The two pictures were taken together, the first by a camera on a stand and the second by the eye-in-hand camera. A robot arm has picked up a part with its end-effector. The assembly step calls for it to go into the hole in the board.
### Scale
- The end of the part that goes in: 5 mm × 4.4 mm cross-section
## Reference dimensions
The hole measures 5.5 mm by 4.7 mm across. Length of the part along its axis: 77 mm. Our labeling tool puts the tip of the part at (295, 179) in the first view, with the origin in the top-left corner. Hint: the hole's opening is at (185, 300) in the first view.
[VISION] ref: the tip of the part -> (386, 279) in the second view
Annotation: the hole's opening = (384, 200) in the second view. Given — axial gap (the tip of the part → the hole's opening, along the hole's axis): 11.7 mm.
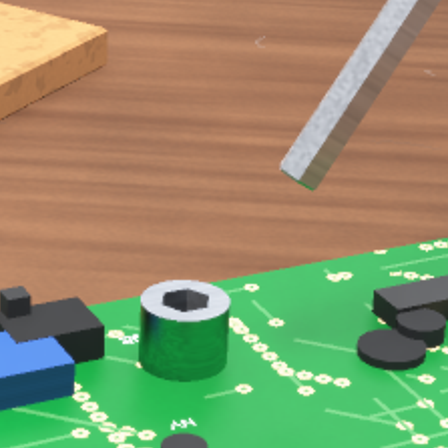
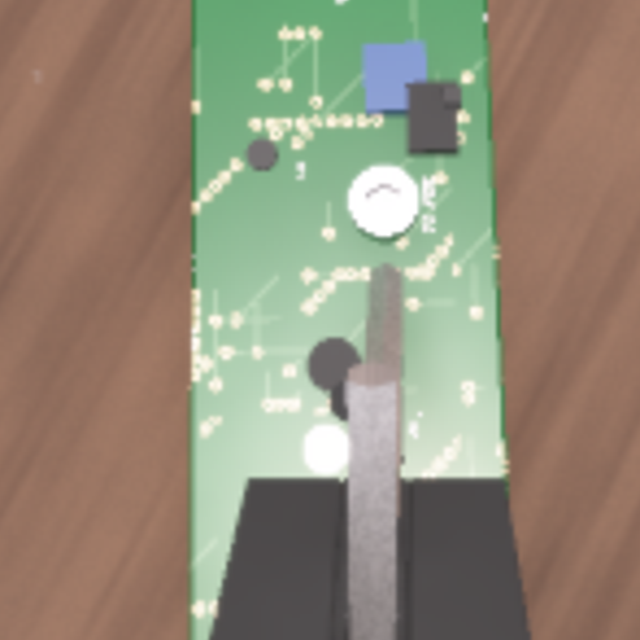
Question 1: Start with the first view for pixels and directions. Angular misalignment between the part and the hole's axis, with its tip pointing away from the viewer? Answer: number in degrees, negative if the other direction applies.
-17
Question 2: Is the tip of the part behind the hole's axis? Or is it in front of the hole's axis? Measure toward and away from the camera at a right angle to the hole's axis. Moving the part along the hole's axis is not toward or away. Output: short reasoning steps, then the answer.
Tip at (295, 179), hole at (185, 300)
Gap along the axis ≈ 11.7 mm
Pushed straight in, it lands at (289, 279)
Its miss has a component of 26.4 px away from the viewer
Scale that way ≈ 4.3 px/mm
Offset = 26.4 / 4.3 = 6.1 mm
Answer: Behind
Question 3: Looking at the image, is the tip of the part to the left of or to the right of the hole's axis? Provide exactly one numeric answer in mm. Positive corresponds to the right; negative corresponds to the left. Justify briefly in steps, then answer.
Tip at (295, 179), hole at (185, 300)
Gap along the axis ≈ 11.7 mm
Pushed straight in, it lands at (289, 279)
Its miss has a component of 102.2 px to the right
Scale that way ≈ 9.51 px/mm
Offset = 102.2 / 9.51 = 10.7 mm
Answer: +10.7
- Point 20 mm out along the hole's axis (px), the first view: (193, 122)
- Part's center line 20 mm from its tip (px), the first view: (401, 20)
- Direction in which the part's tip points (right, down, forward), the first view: [-0.55, 0.83, 0.05]
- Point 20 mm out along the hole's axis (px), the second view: (381, 171)
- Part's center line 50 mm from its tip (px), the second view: (378, 487)
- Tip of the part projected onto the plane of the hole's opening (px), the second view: (387, 291)
